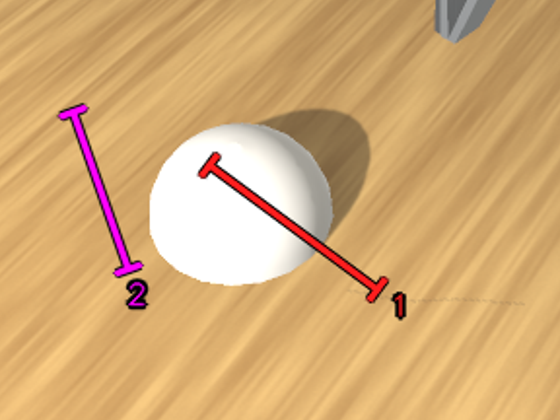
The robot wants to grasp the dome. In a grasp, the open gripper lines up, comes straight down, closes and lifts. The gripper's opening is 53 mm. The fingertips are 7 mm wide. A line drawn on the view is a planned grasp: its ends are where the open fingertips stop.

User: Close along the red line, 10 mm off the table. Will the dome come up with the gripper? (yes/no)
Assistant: no
